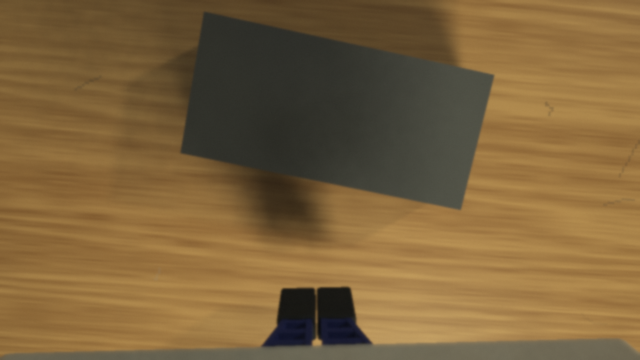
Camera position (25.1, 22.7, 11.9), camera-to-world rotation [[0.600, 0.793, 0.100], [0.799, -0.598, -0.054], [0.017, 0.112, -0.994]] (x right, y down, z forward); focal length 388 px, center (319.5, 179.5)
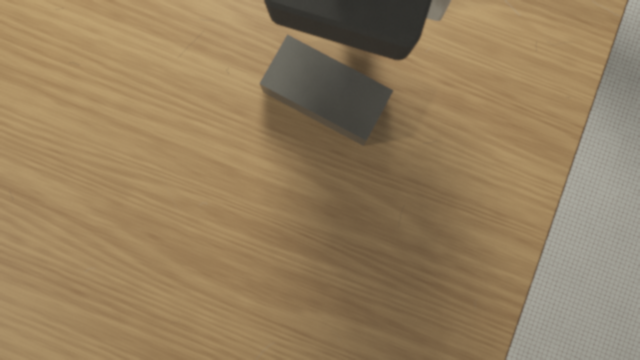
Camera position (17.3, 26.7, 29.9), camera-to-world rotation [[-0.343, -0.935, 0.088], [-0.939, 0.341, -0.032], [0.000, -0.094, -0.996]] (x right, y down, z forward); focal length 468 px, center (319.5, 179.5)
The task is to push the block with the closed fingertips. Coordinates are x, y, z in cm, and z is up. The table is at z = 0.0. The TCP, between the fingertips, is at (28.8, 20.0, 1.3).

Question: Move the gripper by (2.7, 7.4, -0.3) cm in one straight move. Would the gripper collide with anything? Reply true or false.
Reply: false
